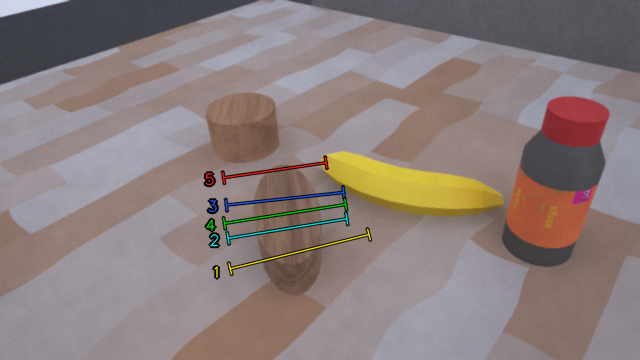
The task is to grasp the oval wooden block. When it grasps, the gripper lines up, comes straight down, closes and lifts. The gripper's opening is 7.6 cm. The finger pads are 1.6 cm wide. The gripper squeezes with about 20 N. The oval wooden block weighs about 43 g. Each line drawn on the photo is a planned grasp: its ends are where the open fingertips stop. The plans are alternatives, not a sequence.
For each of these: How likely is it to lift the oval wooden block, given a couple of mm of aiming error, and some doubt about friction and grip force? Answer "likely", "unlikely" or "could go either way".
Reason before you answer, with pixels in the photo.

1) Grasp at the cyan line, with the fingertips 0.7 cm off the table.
Open fingertips: (228, 238) and (346, 218)
Way in: clear.
The fingers overlap it by 1.8 cm from their tips.
Width at the pads: 3.9 cm
Once gripped, the pads press on it head-on.
Weight: about 43 g
Center of mass: (288, 223), 0.1 cm horizontally from the middle of where it's gripped
The pads can hold that.
Answer: likely

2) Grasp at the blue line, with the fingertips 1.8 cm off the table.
Open fingertips: (226, 205) and (343, 192)
Way in: clear.
The fingers overlap it by 0.6 cm from their tips.
Width at the pads: 3.8 cm
Once gripped, the pads press on it head-on.
Weight: about 43 g
Center of mass: (288, 223), 1.7 cm horizontally from the middle of where it's gripped
The pads can hold that.
Answer: likely
